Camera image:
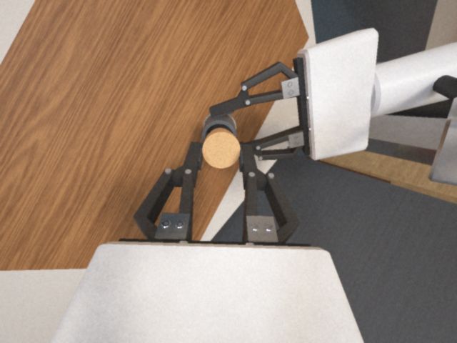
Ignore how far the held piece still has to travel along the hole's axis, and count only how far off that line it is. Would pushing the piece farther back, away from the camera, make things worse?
No
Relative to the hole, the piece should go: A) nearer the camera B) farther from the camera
B
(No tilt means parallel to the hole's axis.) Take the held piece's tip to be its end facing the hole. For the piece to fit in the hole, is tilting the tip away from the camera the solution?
No
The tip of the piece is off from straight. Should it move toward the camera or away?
toward
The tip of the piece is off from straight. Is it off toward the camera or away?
away
